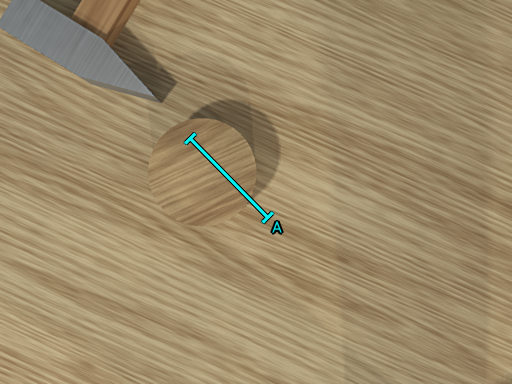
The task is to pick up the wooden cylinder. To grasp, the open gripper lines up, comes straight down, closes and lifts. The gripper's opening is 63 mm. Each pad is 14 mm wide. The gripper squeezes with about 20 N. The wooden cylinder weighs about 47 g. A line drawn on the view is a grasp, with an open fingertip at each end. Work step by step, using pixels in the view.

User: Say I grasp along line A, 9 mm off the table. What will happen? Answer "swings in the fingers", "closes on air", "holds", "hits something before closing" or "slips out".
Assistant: Open fingertips: [190, 138] and [267, 217]
Way in: a finger hits the wooden cylinder at [176, 142].
Answer: hits something before closing
